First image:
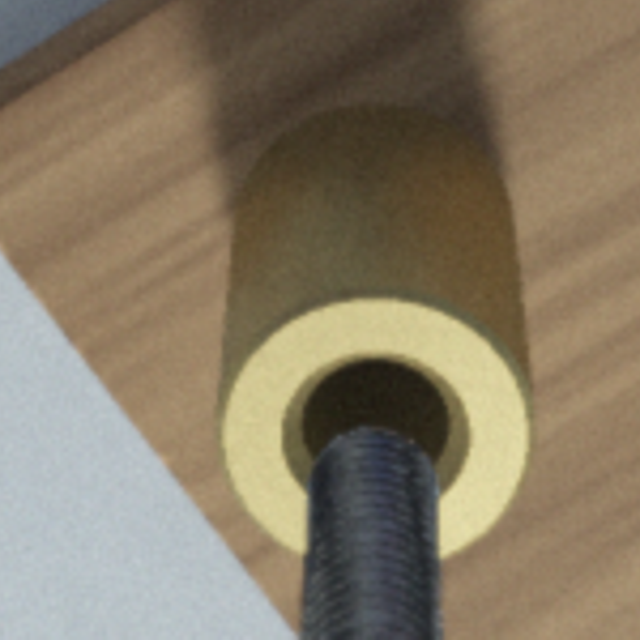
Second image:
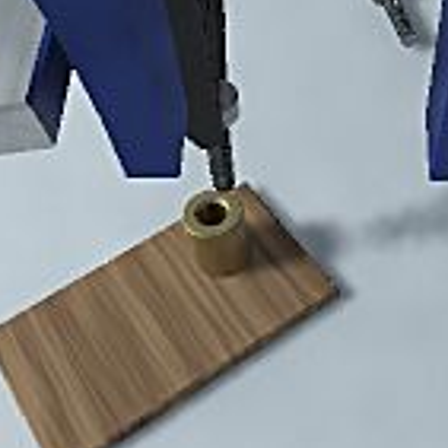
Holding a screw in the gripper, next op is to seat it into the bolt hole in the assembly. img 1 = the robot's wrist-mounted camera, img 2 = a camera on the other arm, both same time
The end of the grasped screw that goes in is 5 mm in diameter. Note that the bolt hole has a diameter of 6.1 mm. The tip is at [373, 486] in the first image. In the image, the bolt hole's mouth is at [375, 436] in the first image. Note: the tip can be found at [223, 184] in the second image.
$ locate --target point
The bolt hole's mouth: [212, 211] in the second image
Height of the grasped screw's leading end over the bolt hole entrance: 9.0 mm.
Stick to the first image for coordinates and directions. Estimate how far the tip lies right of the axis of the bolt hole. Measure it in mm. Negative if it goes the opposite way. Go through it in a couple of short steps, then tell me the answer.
Tip at [373, 486], bolt hole at [375, 436]
Gap along the axis ≈ 9.0 mm
Pushed straight in, it lands at [372, 352]
Its miss has a component of 2.9 px left
Scale that way ≈ 24.68 px/mm
Offset = 2.9 / 24.68 = 0.1 mm
So: -0.1
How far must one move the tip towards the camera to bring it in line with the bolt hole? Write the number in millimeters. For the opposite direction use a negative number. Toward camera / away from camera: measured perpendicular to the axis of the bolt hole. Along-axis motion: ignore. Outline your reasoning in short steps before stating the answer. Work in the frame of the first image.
The first image: tip at [373, 486], bolt hole at [375, 436]
The second image: tip at [223, 184], bolt hole at [212, 211]
Let g be the gap along the axis, d the offset away from the first image's camera, and s the offset to the right in the first image
s ≈ -0.1 mm
In the first image it looks 1.7 mm out along the axis: 0.55 g + 0.84 d = 1.7
In the second image it looks 3.7 mm across the axis (right is positive): -0.97 d - 0.26 s = 3.7
Solving: g = 8.9 mm, d = -3.8 mm
So: -3.8
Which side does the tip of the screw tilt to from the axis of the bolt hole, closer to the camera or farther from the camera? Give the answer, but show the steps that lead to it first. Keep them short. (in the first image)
If it were straight, the screw would be seen about 34° from end-on
It's seen about 30° from end-on
Its rear end leans 34 - 30 = 4° closer to the camera, so its tip points farther from the camera
So: farther
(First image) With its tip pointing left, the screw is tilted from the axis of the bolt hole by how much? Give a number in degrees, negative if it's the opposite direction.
-1
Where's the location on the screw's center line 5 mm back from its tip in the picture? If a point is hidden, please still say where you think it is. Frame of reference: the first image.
[372, 562]
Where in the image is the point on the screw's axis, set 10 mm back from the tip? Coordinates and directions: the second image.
[219, 152]
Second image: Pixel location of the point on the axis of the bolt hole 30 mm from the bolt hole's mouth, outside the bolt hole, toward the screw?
[186, 117]
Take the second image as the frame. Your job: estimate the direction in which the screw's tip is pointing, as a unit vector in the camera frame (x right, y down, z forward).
[-0.02, 0.67, 0.74]
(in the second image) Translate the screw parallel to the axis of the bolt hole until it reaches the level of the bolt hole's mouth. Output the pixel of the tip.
[230, 210]
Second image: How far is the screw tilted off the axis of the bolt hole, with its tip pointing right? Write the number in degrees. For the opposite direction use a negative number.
-4
